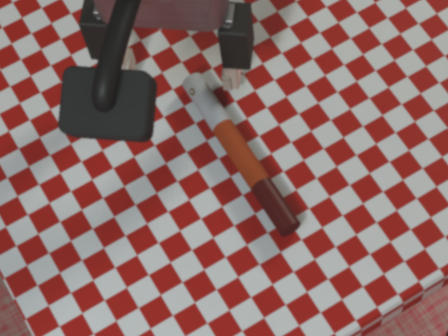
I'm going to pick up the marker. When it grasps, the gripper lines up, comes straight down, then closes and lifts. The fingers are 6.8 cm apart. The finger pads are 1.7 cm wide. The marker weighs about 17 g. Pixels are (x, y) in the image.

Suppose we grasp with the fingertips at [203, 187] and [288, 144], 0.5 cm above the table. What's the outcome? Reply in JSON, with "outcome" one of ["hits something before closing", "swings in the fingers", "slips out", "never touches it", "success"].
{"outcome": "success"}
